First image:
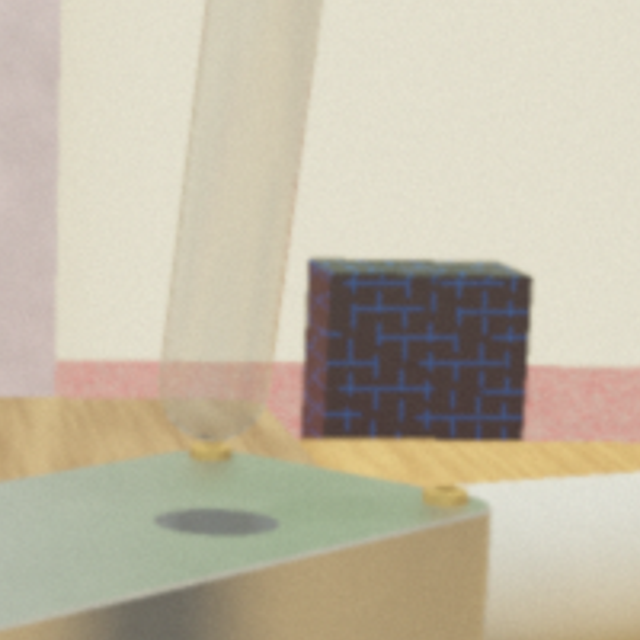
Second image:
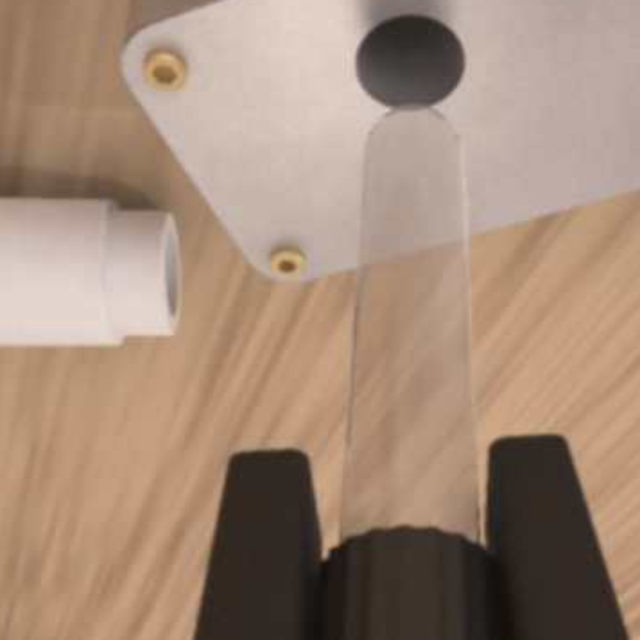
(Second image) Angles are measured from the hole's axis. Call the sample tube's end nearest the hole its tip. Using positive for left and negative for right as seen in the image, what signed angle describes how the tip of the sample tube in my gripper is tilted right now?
-3.2°

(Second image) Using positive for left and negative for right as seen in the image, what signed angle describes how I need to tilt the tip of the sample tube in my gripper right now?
3.2°

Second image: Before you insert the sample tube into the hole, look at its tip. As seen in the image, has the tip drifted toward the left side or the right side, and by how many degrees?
The right side, 3.2 degrees

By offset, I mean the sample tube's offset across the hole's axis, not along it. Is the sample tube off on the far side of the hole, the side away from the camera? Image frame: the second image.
Yes

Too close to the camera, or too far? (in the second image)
Too far.

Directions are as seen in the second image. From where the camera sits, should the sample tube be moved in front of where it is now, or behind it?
in front

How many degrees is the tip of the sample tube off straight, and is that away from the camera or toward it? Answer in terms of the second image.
5.2°, away from the camera
